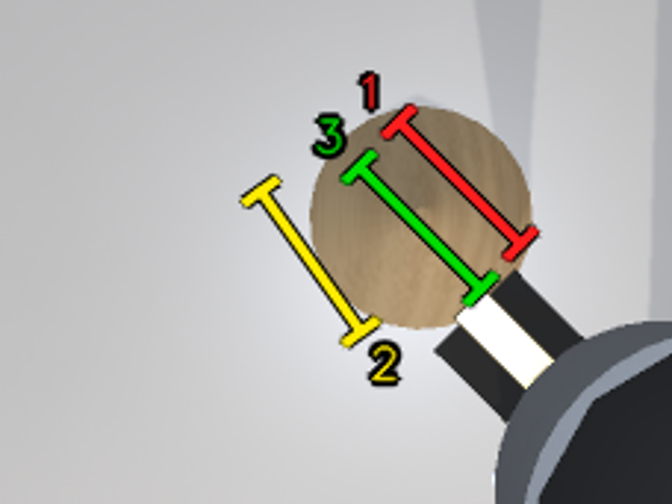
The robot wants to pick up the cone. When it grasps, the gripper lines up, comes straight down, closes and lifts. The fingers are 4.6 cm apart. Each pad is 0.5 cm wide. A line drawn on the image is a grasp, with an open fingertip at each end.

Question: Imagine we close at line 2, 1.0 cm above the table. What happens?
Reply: The fingers miss it, and close on air.
